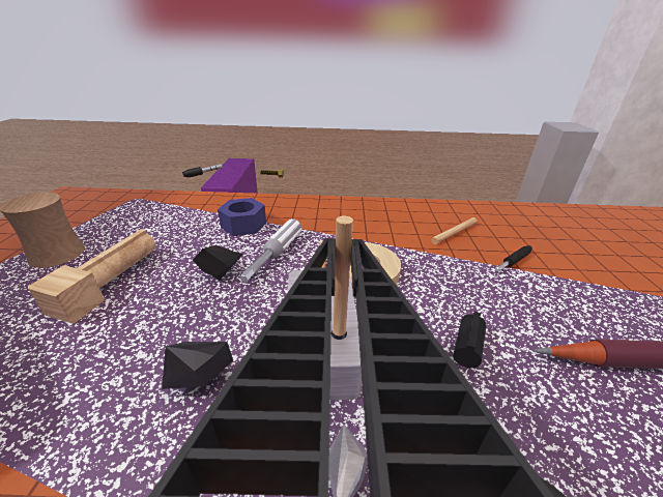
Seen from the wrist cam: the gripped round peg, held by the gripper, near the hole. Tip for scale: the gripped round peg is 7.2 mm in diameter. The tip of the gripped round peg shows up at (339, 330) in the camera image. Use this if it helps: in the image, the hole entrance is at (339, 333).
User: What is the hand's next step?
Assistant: It's lined up and straight, so push it straight in.
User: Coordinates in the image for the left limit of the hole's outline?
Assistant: (331, 333)
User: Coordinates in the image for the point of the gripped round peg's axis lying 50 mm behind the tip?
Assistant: (343, 252)
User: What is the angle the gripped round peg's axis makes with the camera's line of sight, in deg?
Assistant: 43 degrees
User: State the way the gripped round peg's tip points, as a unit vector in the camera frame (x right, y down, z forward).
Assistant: [-0.02, 0.84, 0.54]
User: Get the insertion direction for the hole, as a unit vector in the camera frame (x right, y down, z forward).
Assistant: [-0.02, 0.84, 0.54]
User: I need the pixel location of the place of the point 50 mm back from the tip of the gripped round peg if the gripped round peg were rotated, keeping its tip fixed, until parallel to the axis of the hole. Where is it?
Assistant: (343, 252)
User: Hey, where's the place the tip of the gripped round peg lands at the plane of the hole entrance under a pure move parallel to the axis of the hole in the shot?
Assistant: (339, 333)
